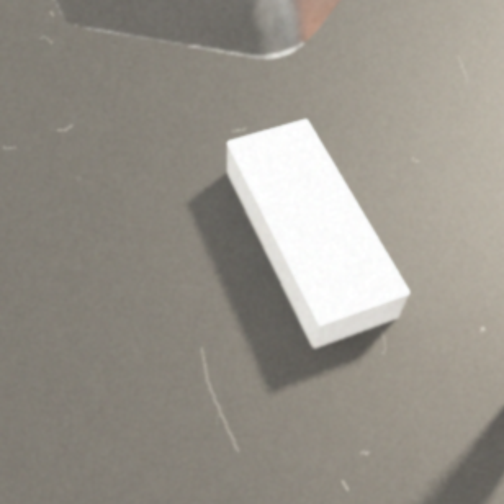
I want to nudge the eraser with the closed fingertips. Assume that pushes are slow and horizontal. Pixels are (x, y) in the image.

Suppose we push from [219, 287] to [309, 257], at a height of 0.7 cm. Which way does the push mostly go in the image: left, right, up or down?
right

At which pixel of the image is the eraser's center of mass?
[309, 226]

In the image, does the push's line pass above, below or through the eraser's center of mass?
Below it

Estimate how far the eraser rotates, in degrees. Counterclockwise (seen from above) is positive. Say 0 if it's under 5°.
22
